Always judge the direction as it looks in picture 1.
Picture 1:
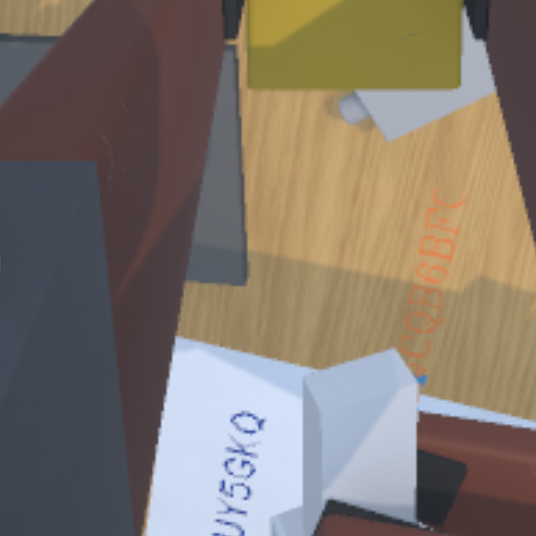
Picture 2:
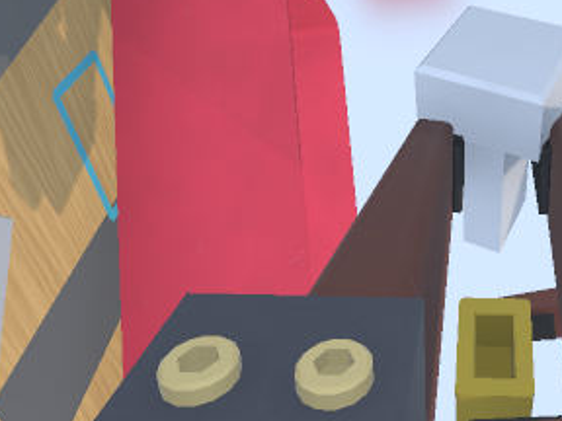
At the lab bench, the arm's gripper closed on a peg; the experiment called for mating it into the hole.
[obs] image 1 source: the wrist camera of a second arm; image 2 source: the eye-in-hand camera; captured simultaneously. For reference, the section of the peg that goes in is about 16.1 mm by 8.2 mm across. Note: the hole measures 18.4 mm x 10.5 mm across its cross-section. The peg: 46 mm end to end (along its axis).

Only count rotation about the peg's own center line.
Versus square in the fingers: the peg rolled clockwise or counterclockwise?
counterclockwise

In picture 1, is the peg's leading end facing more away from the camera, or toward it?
toward
